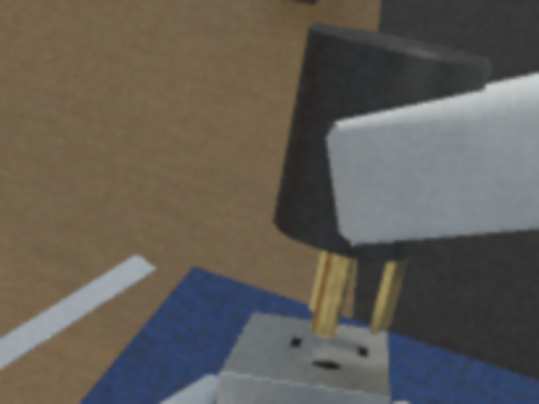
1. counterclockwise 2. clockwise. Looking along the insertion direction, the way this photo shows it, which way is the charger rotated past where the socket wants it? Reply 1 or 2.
2

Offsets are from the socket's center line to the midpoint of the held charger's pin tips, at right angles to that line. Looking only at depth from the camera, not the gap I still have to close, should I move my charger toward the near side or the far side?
Toward the near side.

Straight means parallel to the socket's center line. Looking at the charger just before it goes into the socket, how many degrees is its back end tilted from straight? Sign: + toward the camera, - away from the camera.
+5°

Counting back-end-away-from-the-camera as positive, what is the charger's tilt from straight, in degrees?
-5 degrees

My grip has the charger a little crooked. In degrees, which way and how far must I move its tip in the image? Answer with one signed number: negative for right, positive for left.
-5°

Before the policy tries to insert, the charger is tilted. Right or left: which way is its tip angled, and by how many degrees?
Left, 5 degrees

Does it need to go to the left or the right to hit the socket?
left

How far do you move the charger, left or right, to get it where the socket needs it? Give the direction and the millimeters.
0.9 mm left

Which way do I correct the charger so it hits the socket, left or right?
left
